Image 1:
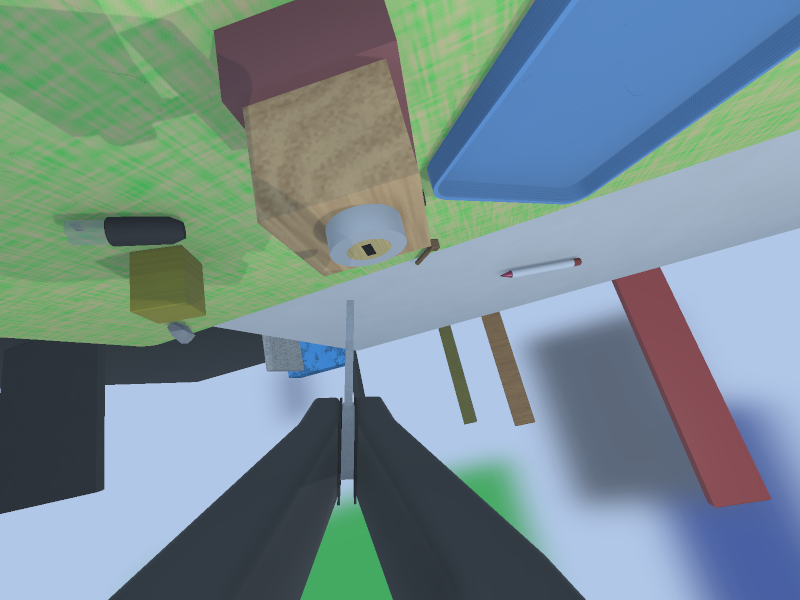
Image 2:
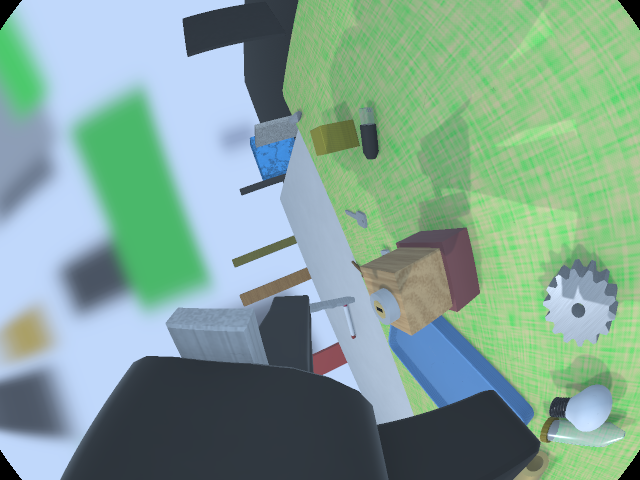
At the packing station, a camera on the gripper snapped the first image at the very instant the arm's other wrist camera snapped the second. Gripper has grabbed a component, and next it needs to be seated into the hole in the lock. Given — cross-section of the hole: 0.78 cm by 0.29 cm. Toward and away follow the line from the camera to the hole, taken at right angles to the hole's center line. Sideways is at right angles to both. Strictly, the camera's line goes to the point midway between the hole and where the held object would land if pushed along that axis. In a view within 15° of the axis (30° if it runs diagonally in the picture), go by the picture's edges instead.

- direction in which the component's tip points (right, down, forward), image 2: [0.97, -0.13, 0.21]
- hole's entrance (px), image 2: (379, 309)
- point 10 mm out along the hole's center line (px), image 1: (376, 281)
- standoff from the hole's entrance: 11 mm
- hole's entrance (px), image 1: (369, 249)
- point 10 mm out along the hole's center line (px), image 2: (366, 316)
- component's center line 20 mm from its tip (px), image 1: (349, 365)
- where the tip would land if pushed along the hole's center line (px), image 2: (368, 292)
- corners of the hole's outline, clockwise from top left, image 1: (361, 246), (370, 243), (376, 253), (367, 256)
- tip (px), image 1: (350, 300)
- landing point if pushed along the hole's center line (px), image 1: (344, 269)
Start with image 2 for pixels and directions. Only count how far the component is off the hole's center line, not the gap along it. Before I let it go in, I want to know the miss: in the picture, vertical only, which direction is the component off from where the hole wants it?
Up
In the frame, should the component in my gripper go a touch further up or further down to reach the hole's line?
down
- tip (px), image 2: (354, 299)
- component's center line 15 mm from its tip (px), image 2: (332, 304)
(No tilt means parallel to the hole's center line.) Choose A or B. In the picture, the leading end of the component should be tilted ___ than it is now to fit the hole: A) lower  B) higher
B
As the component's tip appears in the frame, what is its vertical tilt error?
Tip tilted down
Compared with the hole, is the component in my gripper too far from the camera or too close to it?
It's too far from the camera.
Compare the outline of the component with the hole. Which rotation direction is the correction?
Counterclockwise
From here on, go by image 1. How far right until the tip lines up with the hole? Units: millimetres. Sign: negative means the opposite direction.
9
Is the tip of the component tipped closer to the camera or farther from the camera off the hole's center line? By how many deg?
6 degrees closer
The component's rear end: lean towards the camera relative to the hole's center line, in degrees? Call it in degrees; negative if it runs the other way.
-6
